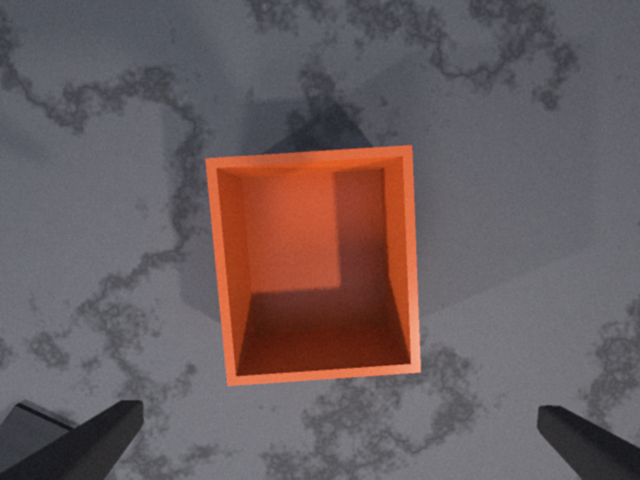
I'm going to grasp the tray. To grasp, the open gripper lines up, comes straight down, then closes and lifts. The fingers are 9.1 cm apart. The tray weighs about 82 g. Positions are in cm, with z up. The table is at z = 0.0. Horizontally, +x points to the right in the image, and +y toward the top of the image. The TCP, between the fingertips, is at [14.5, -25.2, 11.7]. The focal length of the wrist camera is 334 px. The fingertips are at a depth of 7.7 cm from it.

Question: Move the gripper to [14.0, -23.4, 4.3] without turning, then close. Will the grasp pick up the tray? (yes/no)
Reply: yes

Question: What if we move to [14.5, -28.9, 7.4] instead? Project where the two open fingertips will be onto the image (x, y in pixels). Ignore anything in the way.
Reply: [208, 436] and [454, 438]
